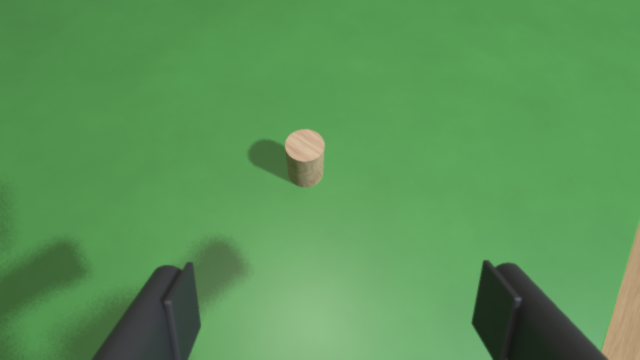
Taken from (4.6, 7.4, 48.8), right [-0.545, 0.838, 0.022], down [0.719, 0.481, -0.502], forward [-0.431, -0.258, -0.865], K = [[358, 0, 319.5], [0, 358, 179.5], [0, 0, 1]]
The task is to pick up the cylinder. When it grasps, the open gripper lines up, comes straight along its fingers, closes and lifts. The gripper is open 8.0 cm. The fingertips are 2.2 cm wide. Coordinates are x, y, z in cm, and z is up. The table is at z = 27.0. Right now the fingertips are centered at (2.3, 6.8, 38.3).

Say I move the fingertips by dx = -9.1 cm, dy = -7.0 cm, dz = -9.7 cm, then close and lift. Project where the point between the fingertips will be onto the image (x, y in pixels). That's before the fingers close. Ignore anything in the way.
(312, 153)

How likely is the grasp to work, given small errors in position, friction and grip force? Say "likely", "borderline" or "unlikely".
likely

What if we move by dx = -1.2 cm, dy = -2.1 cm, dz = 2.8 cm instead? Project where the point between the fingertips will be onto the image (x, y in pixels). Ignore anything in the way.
(297, 178)

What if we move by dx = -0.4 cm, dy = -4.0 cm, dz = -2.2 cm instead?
(248, 237)

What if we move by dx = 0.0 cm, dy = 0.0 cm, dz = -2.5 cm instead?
(334, 310)
